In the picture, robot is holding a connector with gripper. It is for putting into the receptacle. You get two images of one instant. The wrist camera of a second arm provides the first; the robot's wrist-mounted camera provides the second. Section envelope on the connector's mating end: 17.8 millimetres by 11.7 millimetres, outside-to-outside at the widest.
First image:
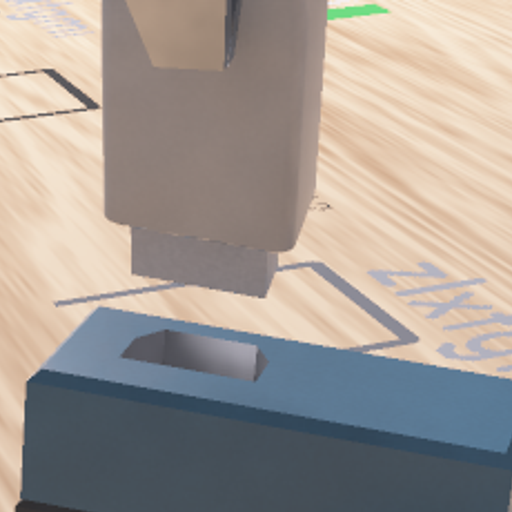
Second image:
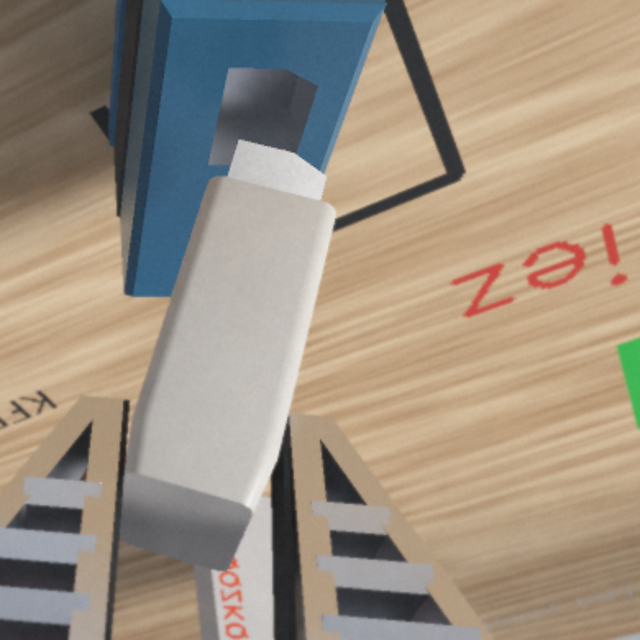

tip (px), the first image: (209, 260)
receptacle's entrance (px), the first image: (199, 353)
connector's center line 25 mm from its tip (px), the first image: (213, 98)
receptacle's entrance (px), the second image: (262, 119)
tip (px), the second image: (272, 195)
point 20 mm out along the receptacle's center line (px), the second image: (279, 236)
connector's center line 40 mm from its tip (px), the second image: (197, 461)
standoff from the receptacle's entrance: 13 mm
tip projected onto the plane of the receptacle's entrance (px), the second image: (262, 121)
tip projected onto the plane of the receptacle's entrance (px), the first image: (201, 353)
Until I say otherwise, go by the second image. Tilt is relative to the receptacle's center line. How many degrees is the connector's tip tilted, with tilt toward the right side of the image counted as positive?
18°
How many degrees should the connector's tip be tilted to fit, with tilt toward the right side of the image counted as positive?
-18°
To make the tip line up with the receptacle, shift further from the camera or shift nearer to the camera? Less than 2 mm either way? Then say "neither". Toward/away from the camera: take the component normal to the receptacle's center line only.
neither
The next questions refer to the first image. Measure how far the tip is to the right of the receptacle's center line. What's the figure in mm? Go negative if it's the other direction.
0
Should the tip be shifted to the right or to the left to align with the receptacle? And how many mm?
0 mm
